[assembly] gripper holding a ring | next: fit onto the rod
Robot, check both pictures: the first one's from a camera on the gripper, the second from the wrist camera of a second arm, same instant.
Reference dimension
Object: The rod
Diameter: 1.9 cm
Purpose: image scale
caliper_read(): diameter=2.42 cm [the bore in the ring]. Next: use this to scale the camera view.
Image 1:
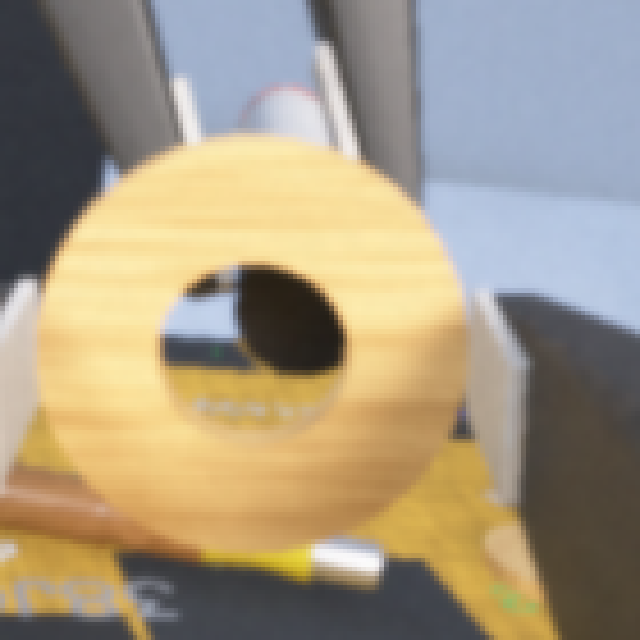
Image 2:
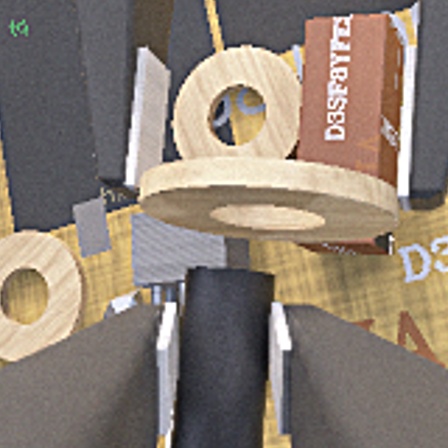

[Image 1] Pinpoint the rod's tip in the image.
(303, 311)
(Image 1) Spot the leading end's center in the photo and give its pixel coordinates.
(253, 340)
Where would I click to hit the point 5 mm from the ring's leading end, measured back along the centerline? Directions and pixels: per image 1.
(253, 354)
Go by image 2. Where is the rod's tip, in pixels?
(231, 272)
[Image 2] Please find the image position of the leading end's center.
(267, 218)
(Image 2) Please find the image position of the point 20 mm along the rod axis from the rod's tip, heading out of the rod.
(238, 178)
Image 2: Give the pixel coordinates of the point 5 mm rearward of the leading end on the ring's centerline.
(269, 195)
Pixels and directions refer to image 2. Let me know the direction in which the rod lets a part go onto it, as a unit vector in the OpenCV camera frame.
[-0.08, 0.99, -0.12]
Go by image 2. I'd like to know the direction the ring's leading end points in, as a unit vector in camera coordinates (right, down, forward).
[-0.08, 0.98, -0.16]
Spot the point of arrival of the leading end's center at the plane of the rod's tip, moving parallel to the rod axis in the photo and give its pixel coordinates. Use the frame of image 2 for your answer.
(263, 274)
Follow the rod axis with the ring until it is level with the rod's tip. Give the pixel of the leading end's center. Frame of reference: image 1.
(253, 314)
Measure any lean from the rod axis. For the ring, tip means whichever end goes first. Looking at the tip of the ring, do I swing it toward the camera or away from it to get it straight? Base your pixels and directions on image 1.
Away
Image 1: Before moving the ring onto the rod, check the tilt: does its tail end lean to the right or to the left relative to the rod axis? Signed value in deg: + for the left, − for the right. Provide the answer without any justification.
-1
